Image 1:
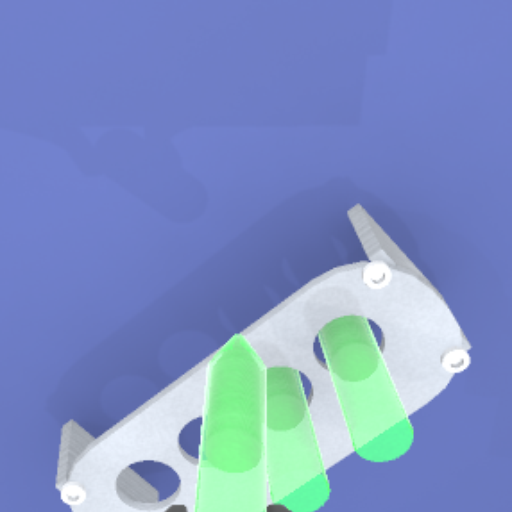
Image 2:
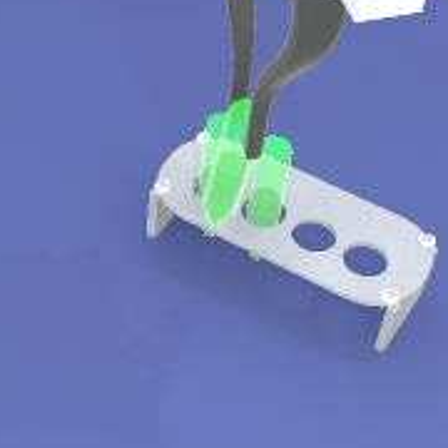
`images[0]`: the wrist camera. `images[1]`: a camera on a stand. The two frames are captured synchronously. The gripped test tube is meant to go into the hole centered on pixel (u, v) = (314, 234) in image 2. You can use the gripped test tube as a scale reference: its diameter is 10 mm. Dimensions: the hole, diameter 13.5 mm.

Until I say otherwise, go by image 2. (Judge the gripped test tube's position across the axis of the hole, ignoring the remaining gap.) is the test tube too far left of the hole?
yes

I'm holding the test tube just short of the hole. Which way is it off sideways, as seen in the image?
Left.

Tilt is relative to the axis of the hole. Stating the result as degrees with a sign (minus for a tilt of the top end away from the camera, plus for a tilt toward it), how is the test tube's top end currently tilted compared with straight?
+5°

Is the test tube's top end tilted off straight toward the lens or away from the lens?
Toward the lens, 5 degrees.

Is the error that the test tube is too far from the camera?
No

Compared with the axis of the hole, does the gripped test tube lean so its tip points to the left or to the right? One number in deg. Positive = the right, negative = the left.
-6

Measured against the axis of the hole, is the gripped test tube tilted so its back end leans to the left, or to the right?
Right
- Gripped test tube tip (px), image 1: [238, 340]
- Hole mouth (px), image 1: [211, 441]
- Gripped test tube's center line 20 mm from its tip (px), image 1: [234, 419]
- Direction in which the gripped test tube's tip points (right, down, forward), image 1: [0.12, -0.49, 0.87]
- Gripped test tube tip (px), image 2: [213, 222]
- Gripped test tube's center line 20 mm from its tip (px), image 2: [227, 179]
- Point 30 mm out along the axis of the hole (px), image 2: [330, 163]
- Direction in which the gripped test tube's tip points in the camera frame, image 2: [-0.11, 0.52, 0.85]
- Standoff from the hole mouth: 10.5 mm
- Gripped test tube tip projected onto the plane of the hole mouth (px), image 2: [210, 246]
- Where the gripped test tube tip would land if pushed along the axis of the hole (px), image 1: [232, 307]

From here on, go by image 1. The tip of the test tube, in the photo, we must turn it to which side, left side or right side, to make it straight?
left

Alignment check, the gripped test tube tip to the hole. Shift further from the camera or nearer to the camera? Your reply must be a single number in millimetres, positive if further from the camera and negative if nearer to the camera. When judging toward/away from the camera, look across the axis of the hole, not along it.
30.7
